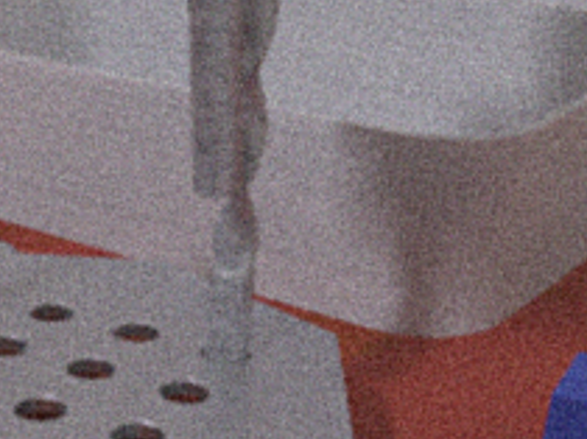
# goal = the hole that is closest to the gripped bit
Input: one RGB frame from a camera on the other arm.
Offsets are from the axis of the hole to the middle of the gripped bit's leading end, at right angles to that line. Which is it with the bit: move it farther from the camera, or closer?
Move it closer to the camera, 2 mm.
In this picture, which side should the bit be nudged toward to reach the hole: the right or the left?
It should be nudged toward the left.
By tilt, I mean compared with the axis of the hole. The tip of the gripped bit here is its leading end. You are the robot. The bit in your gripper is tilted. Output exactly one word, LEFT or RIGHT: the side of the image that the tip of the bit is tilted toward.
RIGHT
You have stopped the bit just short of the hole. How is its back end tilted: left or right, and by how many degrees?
Left, 5°
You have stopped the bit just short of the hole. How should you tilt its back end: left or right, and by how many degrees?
Right, 5°
